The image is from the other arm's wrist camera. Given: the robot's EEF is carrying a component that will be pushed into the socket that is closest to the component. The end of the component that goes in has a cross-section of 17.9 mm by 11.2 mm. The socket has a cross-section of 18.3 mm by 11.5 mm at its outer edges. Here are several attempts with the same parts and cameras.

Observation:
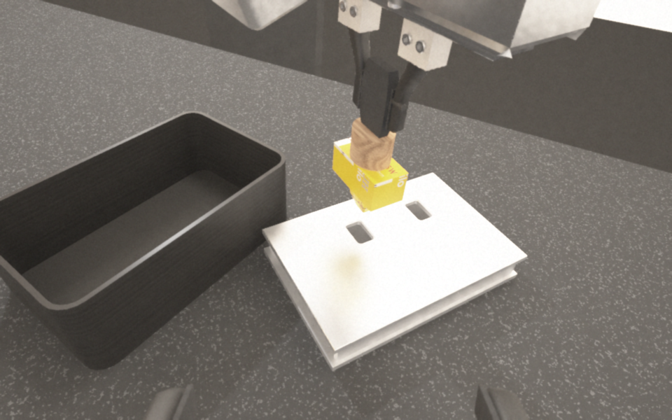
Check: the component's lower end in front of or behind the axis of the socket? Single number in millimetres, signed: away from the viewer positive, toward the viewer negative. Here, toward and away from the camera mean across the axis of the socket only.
0.1
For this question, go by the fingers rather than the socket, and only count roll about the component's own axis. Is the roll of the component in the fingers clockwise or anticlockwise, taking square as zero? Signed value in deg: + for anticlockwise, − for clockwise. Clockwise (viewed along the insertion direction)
-5
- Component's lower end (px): (363, 207)
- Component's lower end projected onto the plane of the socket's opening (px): (359, 231)
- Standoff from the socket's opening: 20.6 mm

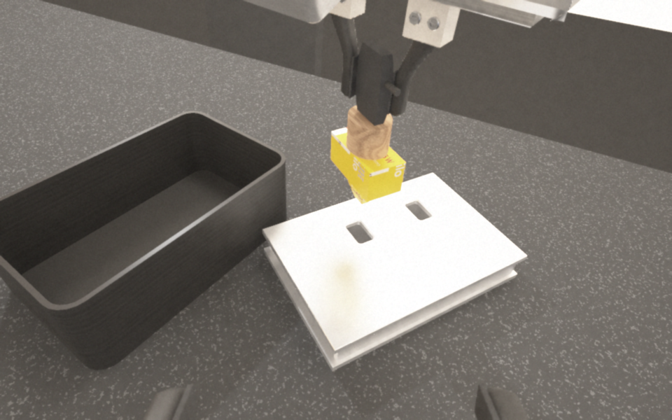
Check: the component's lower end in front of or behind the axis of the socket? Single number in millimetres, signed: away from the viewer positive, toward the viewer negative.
-1.1
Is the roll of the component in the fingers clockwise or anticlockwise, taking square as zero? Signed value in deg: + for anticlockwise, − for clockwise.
-26
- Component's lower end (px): (361, 198)
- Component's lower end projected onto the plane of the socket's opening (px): (357, 232)
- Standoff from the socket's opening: 28.2 mm
